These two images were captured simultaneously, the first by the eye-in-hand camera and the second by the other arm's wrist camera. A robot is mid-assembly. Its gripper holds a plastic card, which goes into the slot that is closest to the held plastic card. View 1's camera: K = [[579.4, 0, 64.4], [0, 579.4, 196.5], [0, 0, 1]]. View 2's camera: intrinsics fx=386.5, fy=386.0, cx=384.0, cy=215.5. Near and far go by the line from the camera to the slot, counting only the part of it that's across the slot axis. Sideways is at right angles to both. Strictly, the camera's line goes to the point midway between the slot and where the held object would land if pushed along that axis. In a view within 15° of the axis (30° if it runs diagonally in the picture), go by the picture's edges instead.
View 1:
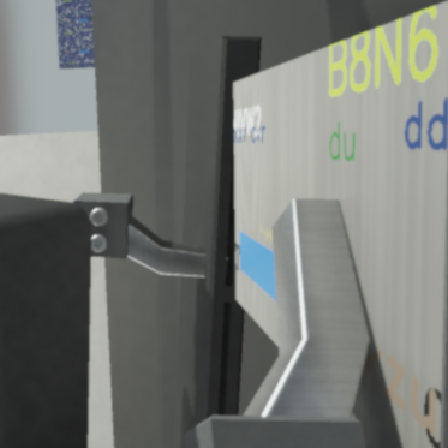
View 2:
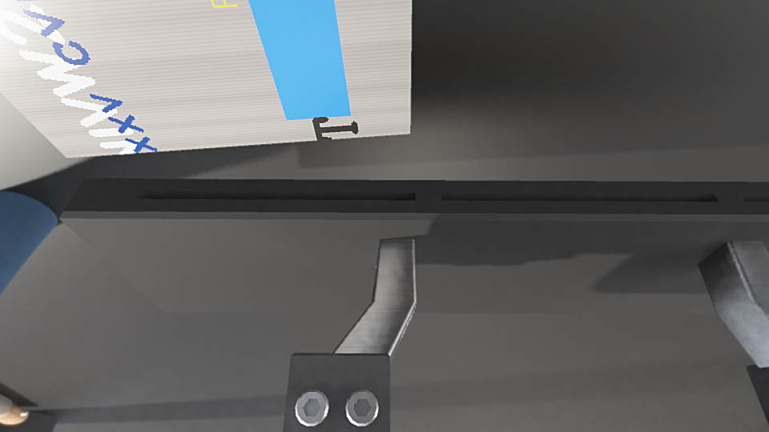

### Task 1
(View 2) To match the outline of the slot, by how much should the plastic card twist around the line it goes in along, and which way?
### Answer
Clockwise, 3.1°.

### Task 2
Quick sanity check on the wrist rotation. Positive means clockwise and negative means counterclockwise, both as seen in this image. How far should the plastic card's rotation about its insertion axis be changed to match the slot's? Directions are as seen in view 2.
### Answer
3.1°

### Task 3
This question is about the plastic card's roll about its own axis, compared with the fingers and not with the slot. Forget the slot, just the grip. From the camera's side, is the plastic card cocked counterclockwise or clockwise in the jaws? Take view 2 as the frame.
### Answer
counterclockwise

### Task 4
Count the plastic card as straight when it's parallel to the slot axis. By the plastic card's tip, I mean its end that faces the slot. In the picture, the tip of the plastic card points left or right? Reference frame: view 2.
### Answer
right

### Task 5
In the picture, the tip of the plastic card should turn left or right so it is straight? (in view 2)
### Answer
left

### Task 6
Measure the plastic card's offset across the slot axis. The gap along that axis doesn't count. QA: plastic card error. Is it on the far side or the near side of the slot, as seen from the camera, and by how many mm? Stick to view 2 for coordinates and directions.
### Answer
Near side, 2.9 mm

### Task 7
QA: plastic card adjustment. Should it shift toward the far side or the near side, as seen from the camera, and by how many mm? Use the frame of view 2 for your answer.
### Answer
Far side, 2.9 mm
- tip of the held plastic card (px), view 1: [236, 192]
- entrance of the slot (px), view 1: [234, 190]
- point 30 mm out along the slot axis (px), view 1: [269, 209]
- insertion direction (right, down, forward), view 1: [0.03, -0.15, 0.99]
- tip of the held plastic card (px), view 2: [238, 144]
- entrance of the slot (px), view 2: [278, 195]
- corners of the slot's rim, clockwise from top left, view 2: [142, 190], [414, 192], [415, 200], [138, 198]
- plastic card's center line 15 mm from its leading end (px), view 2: [196, 57]
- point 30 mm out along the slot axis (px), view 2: [231, 55]
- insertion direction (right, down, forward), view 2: [-0.01, 0.60, 0.80]
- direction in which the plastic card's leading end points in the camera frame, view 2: [0.05, 0.58, 0.81]
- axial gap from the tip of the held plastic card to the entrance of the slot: 17.3 mm
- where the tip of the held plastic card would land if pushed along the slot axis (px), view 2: [265, 211]
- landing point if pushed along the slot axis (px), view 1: [219, 183]

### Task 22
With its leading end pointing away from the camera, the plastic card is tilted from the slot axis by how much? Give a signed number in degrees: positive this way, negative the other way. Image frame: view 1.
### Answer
+2.4
